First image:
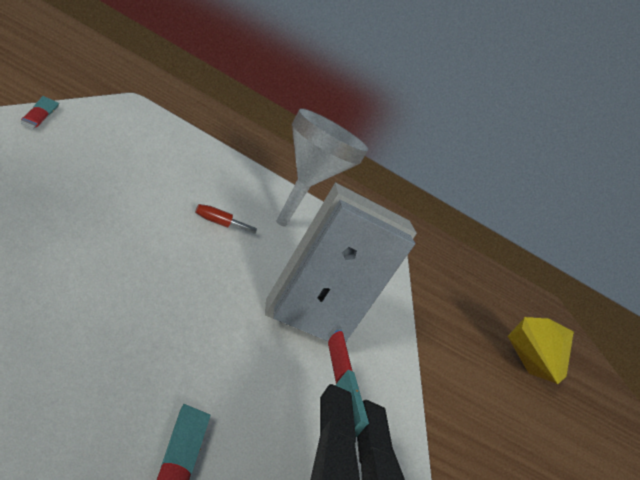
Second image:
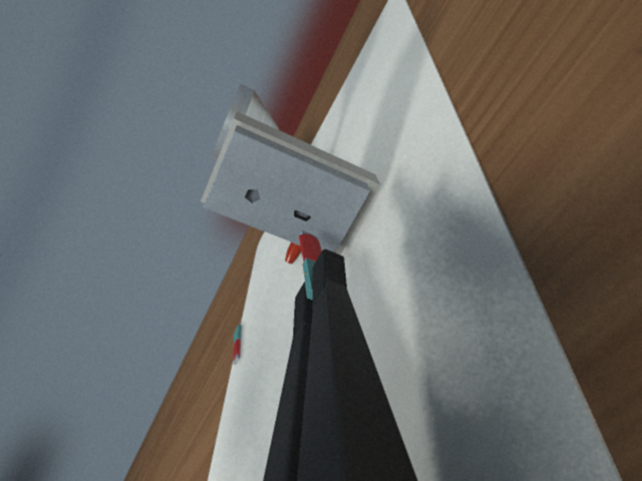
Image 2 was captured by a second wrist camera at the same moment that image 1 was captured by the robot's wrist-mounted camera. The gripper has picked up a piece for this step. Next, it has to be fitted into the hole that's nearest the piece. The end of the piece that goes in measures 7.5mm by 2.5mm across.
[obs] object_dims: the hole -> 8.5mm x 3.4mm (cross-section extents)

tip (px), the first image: (333, 331)
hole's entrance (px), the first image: (323, 294)
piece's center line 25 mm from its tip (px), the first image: (343, 374)
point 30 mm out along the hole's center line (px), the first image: (328, 334)
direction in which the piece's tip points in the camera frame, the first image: [-0.12, -0.49, 0.86]
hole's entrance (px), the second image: (301, 216)
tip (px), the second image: (308, 235)
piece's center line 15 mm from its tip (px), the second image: (311, 251)
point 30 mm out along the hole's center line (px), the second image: (303, 247)
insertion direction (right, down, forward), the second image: [-0.06, -0.46, 0.89]
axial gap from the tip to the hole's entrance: 25.3 mm
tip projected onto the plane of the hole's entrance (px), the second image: (305, 210)
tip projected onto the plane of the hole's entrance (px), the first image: (329, 297)

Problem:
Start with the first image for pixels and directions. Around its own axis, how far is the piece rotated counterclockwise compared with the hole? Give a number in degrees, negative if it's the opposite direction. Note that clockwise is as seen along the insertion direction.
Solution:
-3

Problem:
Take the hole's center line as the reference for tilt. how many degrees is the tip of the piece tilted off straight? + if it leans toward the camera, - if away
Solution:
+4°

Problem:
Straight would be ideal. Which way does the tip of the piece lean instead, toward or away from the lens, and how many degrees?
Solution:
Toward the lens, 4°

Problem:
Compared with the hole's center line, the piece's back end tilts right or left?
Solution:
right

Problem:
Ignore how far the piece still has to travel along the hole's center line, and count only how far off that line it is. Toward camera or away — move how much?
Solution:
2.3 mm toward the camera.

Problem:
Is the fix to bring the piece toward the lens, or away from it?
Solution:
Toward the lens, 2.3 mm.
